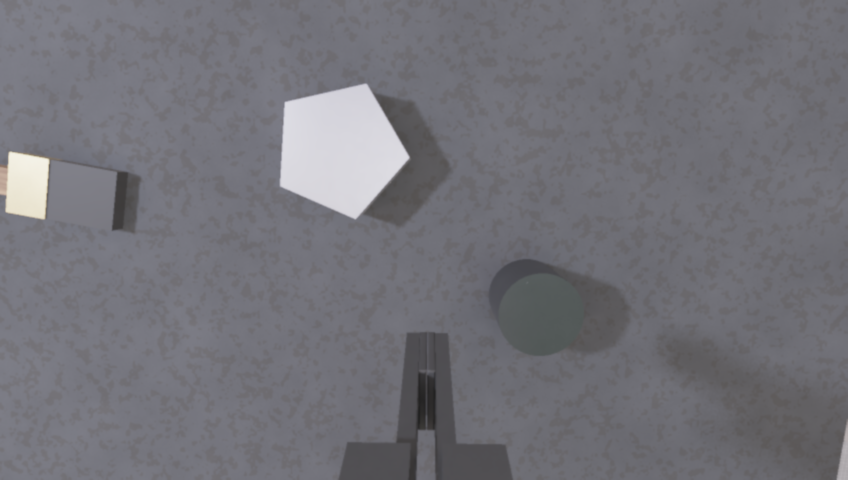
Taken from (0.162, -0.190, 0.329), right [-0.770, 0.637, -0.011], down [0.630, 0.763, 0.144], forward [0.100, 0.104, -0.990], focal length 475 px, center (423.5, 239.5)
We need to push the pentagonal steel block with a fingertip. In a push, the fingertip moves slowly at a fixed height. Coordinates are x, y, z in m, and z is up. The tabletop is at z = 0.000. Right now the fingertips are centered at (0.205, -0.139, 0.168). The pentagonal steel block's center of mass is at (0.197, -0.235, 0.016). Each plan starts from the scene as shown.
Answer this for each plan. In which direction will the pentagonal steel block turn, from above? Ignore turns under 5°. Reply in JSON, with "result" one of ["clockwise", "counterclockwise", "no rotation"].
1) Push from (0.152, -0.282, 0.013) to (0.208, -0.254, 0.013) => {"result": "counterclockwise"}
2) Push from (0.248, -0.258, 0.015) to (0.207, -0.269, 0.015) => {"result": "clockwise"}
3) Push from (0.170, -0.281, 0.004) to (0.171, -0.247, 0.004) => {"result": "clockwise"}
